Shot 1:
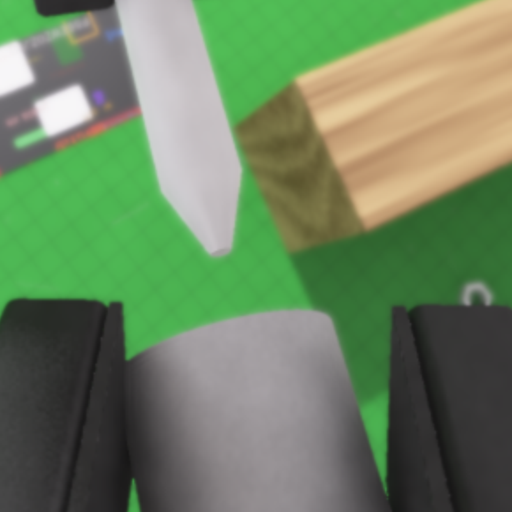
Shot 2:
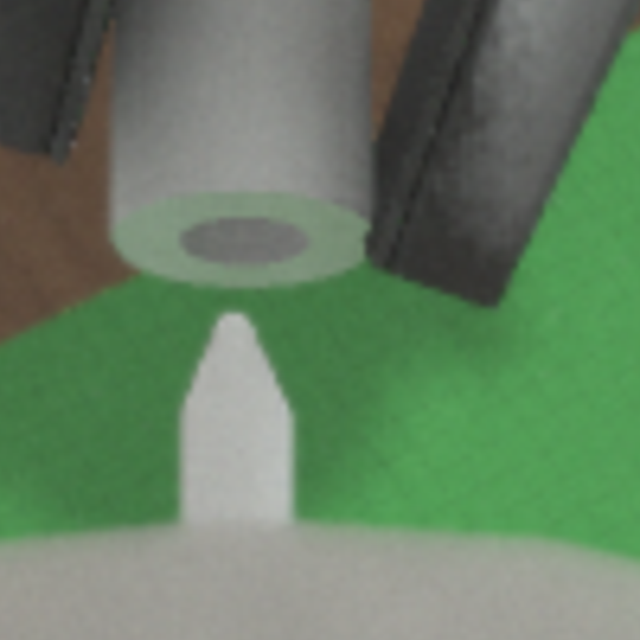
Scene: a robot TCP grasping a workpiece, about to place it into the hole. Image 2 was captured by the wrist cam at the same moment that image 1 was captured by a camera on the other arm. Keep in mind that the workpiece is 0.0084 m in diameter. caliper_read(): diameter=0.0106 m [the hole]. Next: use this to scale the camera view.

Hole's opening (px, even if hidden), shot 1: (224, 351)
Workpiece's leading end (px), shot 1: (220, 252)
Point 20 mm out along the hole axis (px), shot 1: (177, 158)
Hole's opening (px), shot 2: (244, 242)
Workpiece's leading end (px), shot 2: (233, 318)
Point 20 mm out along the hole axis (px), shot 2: (247, 486)
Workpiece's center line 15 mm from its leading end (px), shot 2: (237, 508)
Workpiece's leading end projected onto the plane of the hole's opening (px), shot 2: (232, 221)
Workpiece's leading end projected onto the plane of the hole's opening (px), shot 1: (242, 335)

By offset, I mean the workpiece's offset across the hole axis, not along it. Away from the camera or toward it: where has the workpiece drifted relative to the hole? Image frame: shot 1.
Toward it

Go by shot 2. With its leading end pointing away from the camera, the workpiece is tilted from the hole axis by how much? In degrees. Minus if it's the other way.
-0.1
